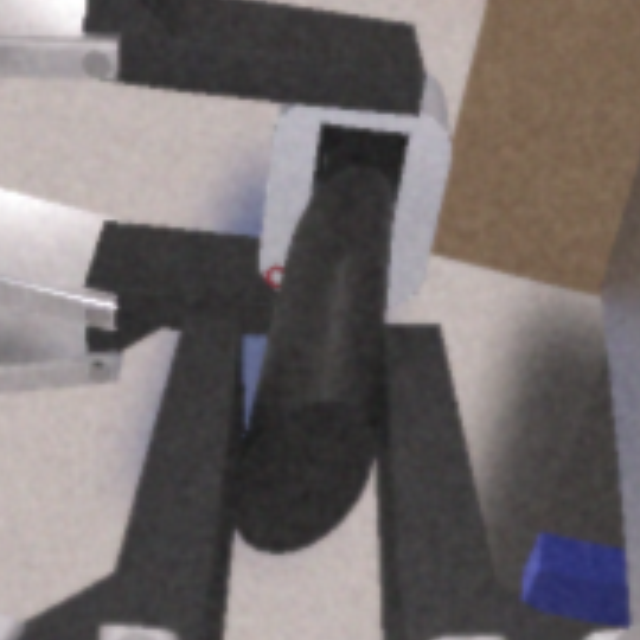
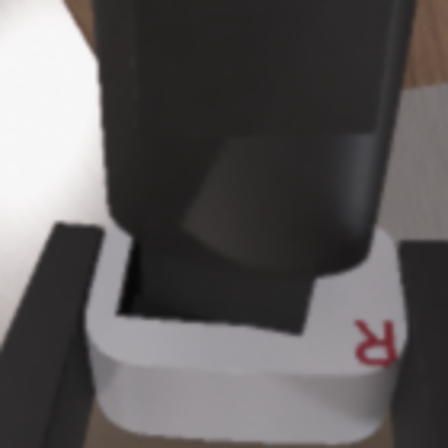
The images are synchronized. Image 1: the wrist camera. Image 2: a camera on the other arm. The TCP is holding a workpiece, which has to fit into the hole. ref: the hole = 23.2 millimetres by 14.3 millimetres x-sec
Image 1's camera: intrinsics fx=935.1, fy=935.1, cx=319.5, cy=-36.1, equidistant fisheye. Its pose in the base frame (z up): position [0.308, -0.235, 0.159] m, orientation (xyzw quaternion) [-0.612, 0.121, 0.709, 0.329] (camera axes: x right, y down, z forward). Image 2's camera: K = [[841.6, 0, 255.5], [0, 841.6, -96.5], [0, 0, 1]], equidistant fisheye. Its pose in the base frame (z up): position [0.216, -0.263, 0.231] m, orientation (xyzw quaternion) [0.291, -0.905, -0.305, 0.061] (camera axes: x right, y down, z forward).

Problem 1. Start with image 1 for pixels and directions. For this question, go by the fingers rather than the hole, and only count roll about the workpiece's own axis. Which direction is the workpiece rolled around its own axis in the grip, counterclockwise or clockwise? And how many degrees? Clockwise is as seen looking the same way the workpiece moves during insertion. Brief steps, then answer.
Across its tip, its midline runs from (312, 193) to (375, 213)
Square in the fingers, that would run from (310, 201) to (377, 206)
So it's rolled about 16° clockwise
Answer: 16 degrees clockwise
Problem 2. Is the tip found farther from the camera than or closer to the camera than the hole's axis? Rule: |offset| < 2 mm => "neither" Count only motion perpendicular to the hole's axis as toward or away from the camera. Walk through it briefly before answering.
Image 1: tip at (343, 203), hole at (355, 188)
Image 2: tip at (233, 289), hole at (211, 282)
Let g be the gap along the axis, d the offset away from image 1's camera, and s the offset to the right in image 1
s ≈ -1.8 mm
In image 1 it looks 2.6 mm out along the axis: 0.56 g + 0.83 d + 0.01 s = 2.6
In image 2 it looks 2.8 mm across the axis (right is positive): 1.0 d - 0.02 s = 2.8
Solving: g = 0.6 mm, d = 2.8 mm
Answer: farther
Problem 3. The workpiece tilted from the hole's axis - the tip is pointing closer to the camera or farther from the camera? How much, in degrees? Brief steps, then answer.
If it were straight, the workpiece would be seen about 35° from end-on
It's seen about 35° from end-on
Its tail end leans 35 - 35 = 0°
Answer: 0 degrees
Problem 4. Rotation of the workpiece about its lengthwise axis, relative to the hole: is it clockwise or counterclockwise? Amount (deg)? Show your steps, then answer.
Across its tip, its midline runs from (312, 193) to (375, 213)
Matched to the hole, that would run from (311, 198) to (376, 208)
So it's rolled about 11° clockwise
Answer: 11 degrees clockwise
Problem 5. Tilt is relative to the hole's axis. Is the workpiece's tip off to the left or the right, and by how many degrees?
The right, 3°
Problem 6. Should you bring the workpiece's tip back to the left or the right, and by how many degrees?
The left, 3°
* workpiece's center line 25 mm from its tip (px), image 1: (328, 302)
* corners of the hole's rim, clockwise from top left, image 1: (320, 122), (410, 133), (388, 248), (304, 238)
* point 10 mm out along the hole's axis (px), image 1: (353, 224)
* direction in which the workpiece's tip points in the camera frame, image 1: [0.11, -0.35, 0.93]
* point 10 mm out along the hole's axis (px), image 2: (211, 230)
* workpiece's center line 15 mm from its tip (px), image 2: (237, 212)
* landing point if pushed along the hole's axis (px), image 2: (233, 292)
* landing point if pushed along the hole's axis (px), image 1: (344, 201)
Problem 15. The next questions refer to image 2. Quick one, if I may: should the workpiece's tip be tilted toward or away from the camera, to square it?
Toward
